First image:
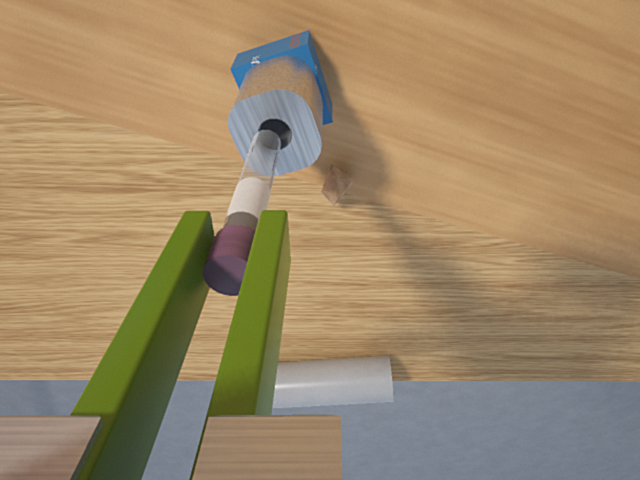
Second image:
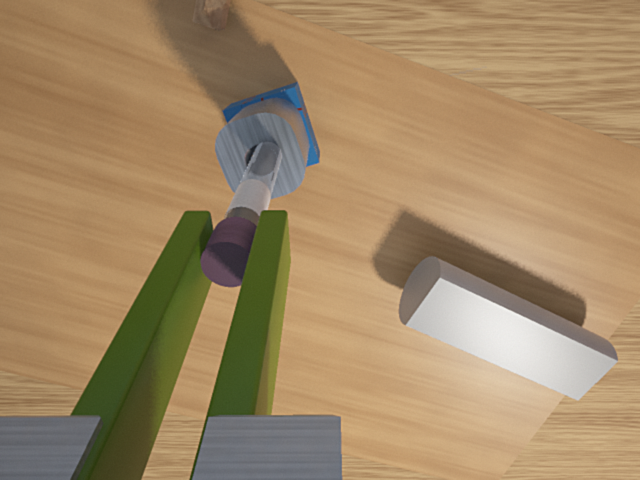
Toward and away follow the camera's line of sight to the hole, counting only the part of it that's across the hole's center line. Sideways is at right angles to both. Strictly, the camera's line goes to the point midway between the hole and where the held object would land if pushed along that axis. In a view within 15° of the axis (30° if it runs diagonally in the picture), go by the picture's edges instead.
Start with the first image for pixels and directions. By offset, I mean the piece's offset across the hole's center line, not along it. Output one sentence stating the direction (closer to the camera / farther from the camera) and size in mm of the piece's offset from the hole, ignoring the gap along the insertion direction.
The piece is 3.2 mm farther from the camera.

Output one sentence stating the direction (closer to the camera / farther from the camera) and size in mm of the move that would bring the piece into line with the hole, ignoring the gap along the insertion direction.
Move it 3.2 mm closer to the camera.

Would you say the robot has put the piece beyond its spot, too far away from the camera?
Yes

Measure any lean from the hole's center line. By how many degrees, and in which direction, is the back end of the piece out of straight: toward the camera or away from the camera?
4°, toward the camera

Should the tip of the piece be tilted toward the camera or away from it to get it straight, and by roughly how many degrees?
Toward the camera, 4°

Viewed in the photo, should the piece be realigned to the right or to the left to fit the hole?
Right
